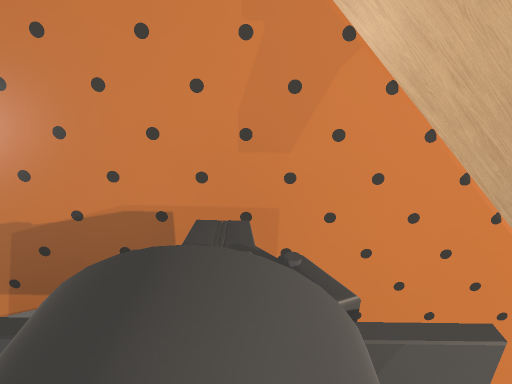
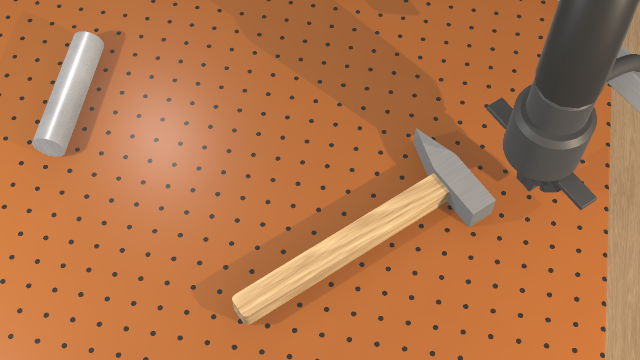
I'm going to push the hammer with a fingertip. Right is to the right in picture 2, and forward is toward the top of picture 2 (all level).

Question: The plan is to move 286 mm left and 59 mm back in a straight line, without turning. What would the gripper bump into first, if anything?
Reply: The hammer
